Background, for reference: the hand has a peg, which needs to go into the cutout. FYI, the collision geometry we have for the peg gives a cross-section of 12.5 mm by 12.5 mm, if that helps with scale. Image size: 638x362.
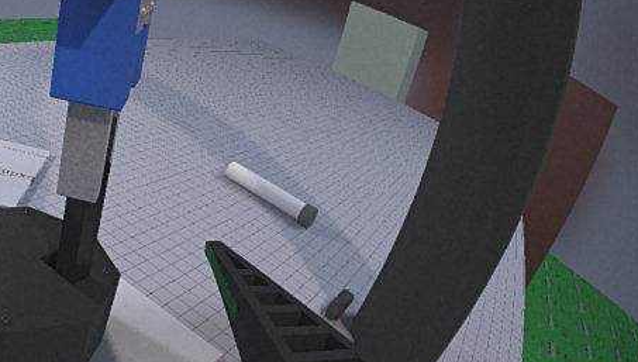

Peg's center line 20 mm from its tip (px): (78,241)
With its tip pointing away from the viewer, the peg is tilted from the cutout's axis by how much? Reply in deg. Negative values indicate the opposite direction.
-2
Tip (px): (72,274)
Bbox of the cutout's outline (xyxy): [40, 249, 76, 271]
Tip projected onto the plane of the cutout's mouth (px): (72,275)
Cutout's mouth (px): (58,260)
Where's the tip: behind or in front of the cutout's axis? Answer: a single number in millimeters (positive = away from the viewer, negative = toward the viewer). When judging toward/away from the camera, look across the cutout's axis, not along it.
-9.9
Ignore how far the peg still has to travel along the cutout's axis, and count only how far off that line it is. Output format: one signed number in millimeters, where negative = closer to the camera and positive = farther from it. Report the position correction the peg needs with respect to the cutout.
9.9
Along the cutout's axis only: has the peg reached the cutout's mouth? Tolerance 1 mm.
Yes
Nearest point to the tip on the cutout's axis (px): (58,259)
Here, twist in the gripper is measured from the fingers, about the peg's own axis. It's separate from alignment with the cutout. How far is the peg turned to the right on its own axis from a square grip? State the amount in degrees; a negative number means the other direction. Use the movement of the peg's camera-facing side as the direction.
-31
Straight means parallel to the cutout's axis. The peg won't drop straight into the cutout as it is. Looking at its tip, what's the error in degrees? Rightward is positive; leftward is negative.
+2°
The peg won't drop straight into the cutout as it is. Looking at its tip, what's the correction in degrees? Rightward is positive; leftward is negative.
-2°
